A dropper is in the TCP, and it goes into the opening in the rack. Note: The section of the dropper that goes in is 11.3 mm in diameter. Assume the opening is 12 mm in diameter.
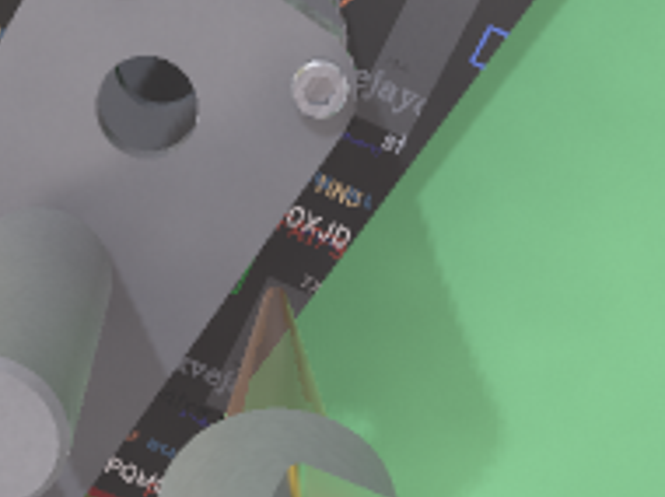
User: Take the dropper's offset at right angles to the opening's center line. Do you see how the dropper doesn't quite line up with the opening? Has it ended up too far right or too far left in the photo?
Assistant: It's ended up too far right.
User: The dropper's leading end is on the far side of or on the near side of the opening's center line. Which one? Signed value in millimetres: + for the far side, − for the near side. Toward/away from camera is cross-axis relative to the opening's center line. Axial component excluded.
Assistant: 7
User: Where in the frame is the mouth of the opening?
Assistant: (147, 108)
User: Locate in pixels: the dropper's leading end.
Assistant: (275, 298)
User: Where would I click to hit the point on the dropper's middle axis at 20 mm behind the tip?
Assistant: (275, 386)
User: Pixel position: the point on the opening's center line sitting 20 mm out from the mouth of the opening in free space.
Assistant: (132, 158)
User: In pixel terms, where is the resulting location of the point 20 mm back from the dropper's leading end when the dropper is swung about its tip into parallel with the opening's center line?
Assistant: (275, 386)
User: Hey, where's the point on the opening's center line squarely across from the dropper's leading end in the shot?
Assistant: (117, 211)
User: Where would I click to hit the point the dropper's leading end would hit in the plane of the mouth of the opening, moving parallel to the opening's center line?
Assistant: (274, 181)
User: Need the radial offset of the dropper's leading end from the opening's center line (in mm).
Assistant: 17 mm
